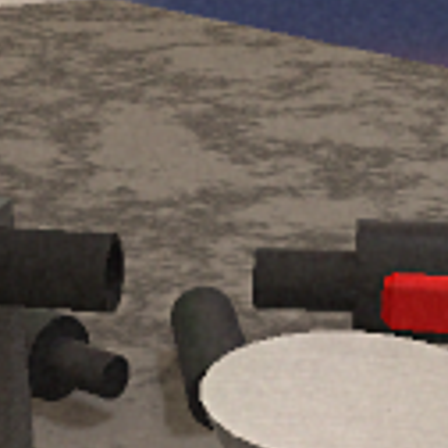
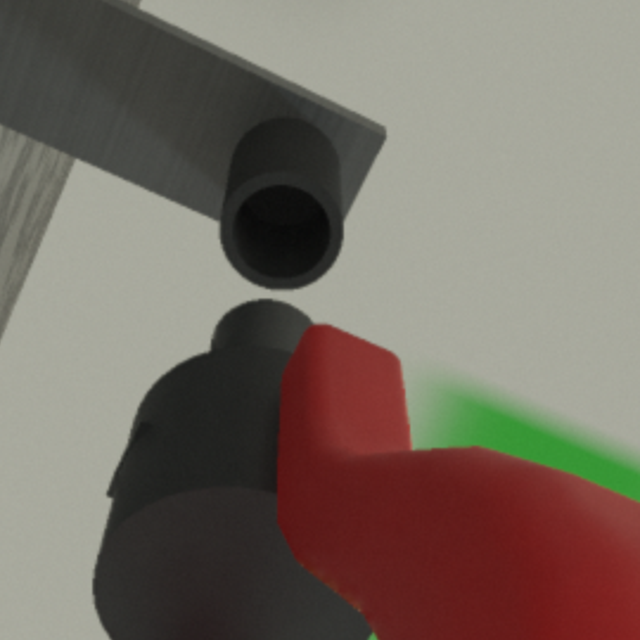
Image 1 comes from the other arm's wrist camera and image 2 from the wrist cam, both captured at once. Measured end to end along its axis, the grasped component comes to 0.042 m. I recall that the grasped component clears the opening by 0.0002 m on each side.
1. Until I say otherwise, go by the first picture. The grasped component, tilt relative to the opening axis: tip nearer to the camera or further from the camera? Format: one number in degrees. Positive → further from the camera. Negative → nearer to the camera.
-5
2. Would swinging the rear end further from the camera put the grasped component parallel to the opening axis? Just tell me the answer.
No
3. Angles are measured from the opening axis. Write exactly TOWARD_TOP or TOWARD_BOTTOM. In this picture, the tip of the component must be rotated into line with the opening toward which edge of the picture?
TOWARD_TOP
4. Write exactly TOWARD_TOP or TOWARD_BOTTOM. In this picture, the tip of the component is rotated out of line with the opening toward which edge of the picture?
TOWARD_BOTTOM
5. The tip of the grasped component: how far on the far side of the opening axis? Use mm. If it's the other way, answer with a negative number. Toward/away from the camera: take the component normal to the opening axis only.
2.5
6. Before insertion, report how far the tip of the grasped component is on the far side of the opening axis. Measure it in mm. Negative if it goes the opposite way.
2.5
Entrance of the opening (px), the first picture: (114, 274)
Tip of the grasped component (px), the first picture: (254, 278)
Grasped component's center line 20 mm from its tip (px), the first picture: (353, 280)
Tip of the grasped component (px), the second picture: (267, 345)
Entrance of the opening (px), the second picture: (281, 232)
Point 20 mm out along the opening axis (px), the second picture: (277, 293)
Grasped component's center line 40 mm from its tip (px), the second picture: (237, 584)
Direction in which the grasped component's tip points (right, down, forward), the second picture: [0.03, -0.60, 0.80]
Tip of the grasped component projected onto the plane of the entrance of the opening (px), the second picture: (274, 251)
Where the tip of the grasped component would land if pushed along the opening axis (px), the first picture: (117, 268)
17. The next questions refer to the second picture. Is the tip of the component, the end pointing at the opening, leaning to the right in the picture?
Yes
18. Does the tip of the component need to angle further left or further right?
Further left
